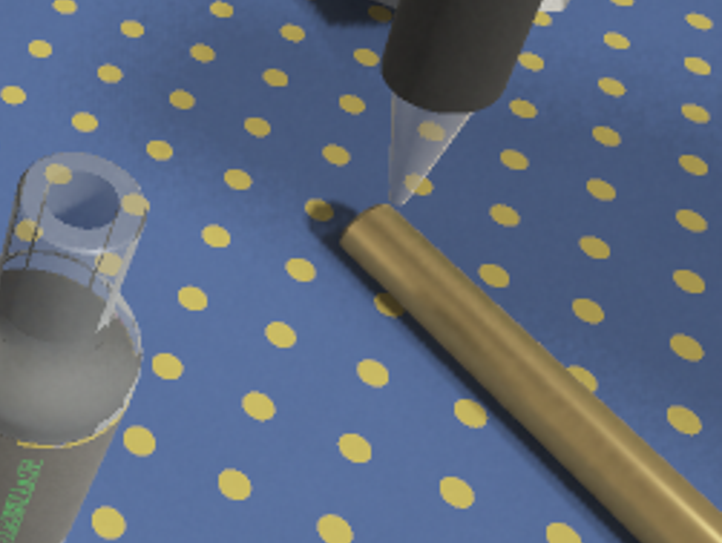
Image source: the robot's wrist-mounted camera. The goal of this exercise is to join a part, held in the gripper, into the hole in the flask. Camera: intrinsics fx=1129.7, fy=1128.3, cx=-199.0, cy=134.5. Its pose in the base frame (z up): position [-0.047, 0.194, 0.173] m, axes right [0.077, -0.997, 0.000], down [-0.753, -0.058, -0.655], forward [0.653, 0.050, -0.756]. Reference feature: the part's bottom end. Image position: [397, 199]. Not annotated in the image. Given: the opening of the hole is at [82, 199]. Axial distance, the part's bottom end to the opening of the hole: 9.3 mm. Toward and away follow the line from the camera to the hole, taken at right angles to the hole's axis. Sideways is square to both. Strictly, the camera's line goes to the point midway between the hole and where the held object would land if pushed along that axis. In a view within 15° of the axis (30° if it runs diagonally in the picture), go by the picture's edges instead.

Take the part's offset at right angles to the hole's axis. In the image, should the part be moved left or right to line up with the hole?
Left

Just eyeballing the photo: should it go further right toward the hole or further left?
It should go further left.

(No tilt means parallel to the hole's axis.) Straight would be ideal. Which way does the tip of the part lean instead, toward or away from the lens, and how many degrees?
Away from the lens, 5.8°

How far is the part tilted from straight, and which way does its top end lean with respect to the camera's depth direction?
5.8 degrees, top end toward the camera

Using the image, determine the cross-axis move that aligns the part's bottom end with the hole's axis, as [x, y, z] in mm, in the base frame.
[5.0, 30.6, 0.0]

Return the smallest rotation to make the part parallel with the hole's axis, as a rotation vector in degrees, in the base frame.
[10, 1, 0]
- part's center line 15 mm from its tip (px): [430, 105]
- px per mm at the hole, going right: 8.9
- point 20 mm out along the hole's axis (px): [118, 79]
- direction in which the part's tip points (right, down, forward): [0.18, 0.64, 0.75]
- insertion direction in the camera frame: [0.00, 0.65, 0.76]
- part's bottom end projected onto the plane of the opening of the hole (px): [363, 251]
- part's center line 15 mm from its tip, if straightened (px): [460, 103]
